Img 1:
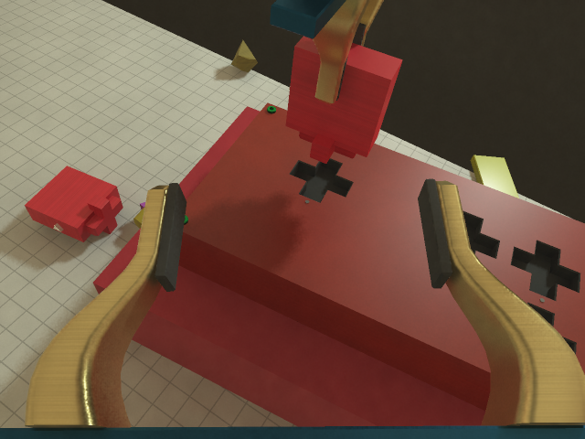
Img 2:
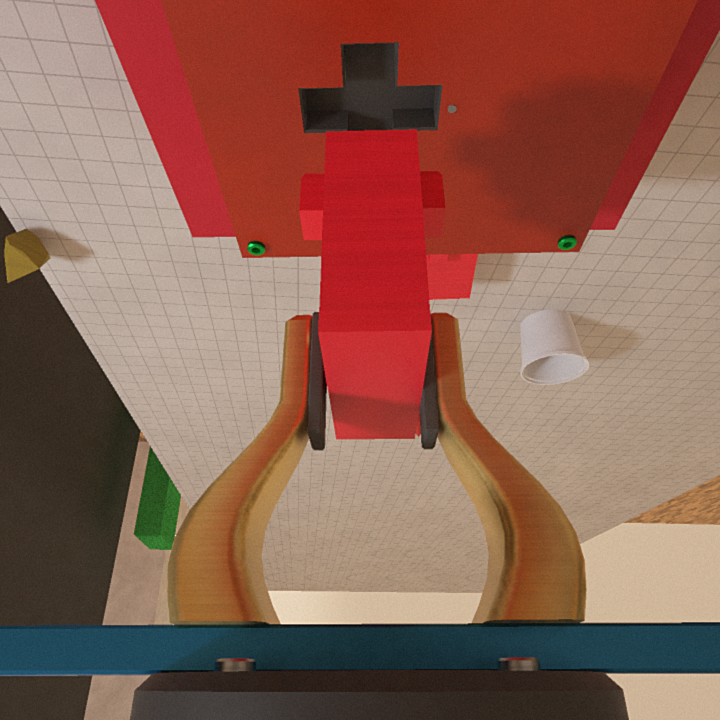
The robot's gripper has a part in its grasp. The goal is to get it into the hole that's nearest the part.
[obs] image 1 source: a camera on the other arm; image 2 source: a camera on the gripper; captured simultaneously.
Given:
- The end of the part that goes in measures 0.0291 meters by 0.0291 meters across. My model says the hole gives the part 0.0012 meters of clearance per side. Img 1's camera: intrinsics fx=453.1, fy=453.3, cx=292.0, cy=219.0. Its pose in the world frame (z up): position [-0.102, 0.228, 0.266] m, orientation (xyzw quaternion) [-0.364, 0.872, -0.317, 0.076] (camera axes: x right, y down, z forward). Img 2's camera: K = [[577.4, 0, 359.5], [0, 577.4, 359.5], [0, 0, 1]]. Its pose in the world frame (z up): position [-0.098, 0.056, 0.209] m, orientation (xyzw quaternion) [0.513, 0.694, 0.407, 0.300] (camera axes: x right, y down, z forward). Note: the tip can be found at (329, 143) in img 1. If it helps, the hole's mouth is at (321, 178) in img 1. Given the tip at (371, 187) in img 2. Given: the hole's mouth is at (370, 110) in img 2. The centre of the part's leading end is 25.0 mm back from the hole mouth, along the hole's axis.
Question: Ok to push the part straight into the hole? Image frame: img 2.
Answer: Yes. It's lined up and straight, so guide it straight in.
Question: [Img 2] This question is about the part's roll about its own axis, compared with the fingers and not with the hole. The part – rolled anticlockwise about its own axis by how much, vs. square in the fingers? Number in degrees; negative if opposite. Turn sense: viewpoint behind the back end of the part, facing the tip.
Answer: 0
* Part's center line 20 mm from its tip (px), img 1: (336, 110)
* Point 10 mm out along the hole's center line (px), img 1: (324, 164)
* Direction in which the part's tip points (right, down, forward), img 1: [-0.10, 0.61, 0.79]
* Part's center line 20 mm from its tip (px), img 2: (372, 260)
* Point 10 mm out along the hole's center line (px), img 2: (370, 139)
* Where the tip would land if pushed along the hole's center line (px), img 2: (370, 110)
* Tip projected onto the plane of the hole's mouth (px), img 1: (321, 178)
